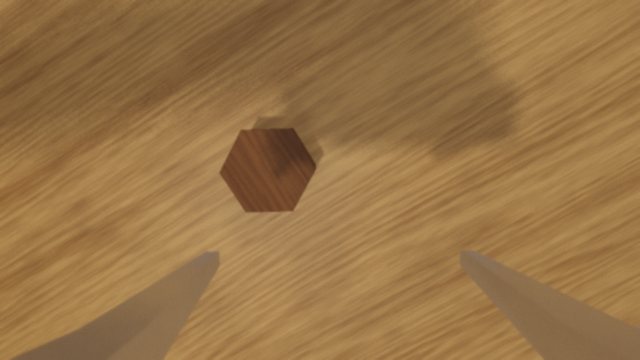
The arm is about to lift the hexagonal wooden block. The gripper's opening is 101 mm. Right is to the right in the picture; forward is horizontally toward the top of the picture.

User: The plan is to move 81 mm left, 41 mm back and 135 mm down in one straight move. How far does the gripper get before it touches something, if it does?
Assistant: About 152 mm

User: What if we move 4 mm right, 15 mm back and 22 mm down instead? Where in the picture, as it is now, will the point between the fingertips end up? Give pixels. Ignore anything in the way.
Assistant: (345, 268)

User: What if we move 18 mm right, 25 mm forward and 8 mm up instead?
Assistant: (390, 204)

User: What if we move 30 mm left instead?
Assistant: (268, 257)

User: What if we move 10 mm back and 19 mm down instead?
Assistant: (337, 262)

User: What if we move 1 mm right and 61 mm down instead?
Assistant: (334, 217)

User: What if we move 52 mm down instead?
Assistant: (333, 221)

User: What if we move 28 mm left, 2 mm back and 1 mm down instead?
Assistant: (274, 260)
